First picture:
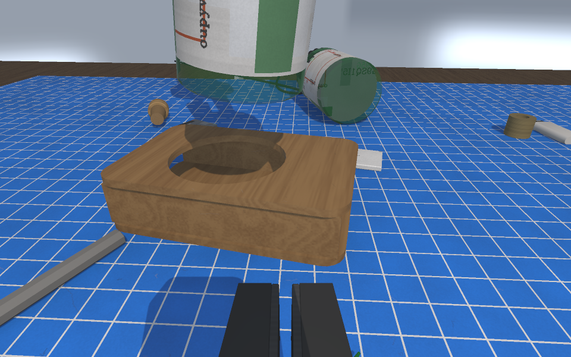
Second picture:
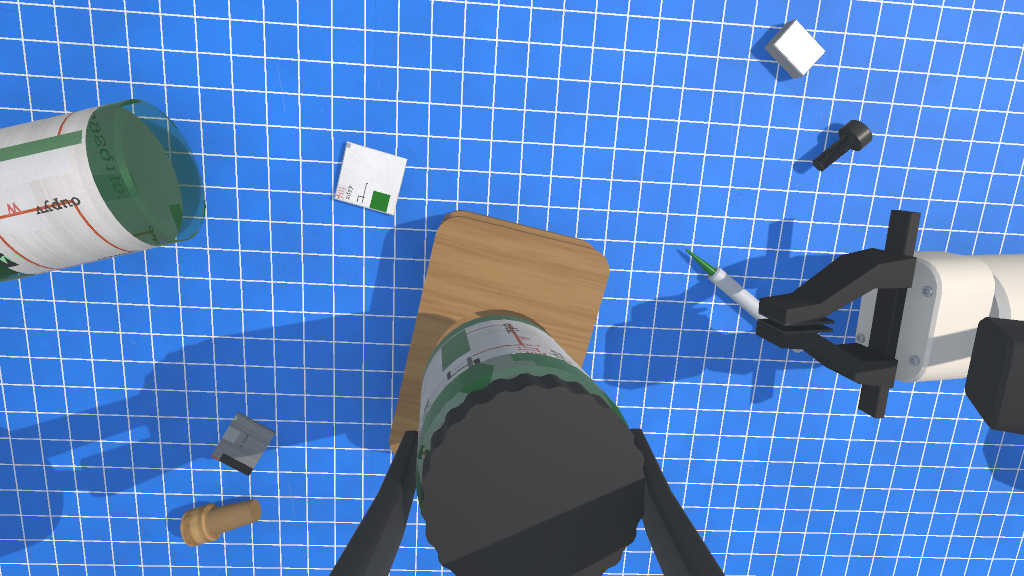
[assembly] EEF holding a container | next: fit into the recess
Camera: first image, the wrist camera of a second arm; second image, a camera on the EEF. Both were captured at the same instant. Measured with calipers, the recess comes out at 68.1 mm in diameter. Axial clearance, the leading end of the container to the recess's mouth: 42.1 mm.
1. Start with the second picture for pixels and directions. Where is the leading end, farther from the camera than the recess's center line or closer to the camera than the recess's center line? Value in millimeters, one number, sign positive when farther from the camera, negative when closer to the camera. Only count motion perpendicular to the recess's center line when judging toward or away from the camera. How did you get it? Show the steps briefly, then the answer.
The second picture: leading end at (496, 387), recess at (496, 373)
The first picture: leading end at (241, 83), recess at (228, 156)
Let g be the gap along the axis, d the offset away from the second picture's camera, and s the offset to the right in the second picture
s ≈ -0.1 mm
In the second picture it looks 6.2 mm out along the axis: 0.37 g + 0.93 d = 6.2
In the first picture it looks 38.0 mm out along the axis: 0.91 g + 0.04 d - 0.41 s = 38.0
Solving: g = 42.2 mm, d = -10.1 mm
=> -10.1
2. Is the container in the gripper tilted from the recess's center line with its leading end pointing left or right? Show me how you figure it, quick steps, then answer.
Leading end at (496, 387)
50 mm back along its center line: (511, 428)
If it were straight, that would be at (500, 443)
The difference has a component of 12.1 px right
At about 2.82 px/mm, that's 12.1 / 2.82 = 4.3 mm
Its back end leans asin(4.3 / 50) = 5° that way, so its leading end points left
=> Left
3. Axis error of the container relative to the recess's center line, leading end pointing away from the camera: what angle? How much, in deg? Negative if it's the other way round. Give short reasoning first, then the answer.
Leading end at (496, 387)
50 mm back along its center line: (511, 428)
If it were straight, that would be at (500, 443)
The difference has a component of 13.1 px closer to the camera
At about 2.57 px/mm, that's 13.1 / 2.57 = 5.1 mm
Its back end leans asin(5.1 / 50) = 6° that way, so its leading end points farther from the camera
=> 6
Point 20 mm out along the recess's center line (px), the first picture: (225, 123)
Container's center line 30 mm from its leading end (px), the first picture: (244, 21)
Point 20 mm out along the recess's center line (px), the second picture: (497, 388)
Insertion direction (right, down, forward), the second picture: [-0.05, -0.23, 0.97]
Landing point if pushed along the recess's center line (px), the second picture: (494, 354)
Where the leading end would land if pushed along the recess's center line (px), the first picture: (245, 155)
